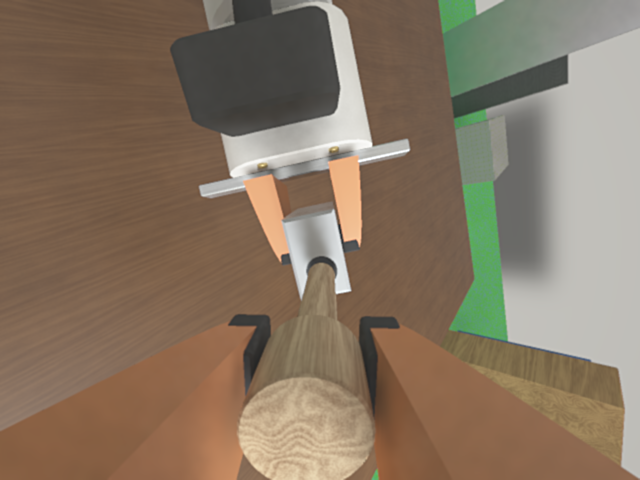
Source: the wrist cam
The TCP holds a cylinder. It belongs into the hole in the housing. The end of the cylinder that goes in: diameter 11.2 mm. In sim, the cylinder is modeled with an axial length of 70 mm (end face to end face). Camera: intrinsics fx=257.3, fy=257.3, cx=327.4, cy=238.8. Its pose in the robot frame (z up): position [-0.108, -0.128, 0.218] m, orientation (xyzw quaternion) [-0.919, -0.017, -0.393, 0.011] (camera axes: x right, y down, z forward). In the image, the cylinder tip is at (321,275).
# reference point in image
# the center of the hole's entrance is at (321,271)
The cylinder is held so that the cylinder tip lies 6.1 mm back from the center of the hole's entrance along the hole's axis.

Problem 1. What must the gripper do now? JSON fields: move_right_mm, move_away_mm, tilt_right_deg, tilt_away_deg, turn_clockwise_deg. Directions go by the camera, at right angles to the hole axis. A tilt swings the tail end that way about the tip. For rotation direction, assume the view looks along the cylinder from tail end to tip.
{"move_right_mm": 0.0, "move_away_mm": 0.0, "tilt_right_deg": 0, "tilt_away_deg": 0, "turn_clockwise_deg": 0}

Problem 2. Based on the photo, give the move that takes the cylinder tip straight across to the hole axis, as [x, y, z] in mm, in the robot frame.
[0.0, 0.0, 0.0]

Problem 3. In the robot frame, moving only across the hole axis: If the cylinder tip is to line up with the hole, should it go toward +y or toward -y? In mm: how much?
0.0 mm

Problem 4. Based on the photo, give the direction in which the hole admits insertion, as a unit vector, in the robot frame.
[0.71, 0.23, -0.67]

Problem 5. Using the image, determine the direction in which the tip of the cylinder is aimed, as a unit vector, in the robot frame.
[0.71, 0.23, -0.67]

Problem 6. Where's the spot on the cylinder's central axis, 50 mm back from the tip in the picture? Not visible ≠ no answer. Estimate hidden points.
(314,350)

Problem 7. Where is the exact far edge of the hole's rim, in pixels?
(320,286)

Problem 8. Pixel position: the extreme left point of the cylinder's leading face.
(308,274)

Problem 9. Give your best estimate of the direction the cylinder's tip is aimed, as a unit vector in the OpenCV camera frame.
[0.01, -0.20, 0.98]

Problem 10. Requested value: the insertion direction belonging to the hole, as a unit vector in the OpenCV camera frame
[0.01, -0.20, 0.98]

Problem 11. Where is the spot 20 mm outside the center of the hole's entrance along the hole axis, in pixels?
(320,288)

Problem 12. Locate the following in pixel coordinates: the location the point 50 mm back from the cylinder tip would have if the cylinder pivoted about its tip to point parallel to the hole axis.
(314,350)

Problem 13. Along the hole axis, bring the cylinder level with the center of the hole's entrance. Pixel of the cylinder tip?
(321,271)
